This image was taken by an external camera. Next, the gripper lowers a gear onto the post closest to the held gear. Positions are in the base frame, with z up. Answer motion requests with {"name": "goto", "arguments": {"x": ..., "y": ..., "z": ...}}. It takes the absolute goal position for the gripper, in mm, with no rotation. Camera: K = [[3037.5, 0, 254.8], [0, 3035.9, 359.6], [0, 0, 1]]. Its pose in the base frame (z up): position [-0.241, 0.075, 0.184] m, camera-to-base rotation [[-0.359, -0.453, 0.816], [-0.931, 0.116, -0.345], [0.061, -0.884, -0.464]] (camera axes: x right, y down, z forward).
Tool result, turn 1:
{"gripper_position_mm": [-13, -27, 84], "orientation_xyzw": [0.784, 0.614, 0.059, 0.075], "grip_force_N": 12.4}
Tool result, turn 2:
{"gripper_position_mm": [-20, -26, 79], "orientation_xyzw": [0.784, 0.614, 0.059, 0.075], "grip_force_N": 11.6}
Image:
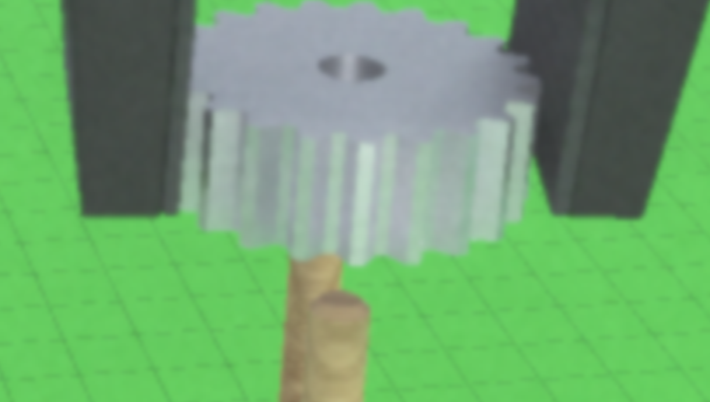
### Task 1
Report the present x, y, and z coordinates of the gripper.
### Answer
[-20, -26, 79]

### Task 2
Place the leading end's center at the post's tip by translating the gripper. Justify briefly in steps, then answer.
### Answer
Now at [-20, -26, 79]
Move by [-1, 0, -11]
x: -20 - 1 = -21
y: -26 + 0 = -26
z: 79 - 11 = 68
Answer: {"name": "goto", "arguments": {"x": -21, "y": -26, "z": 68}}

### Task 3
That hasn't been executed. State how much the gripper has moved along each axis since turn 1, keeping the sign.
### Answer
[-7, 1, -5]

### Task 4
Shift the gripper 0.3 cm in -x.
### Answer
{"name": "goto", "arguments": {"x": -23, "y": -26, "z": 79}}
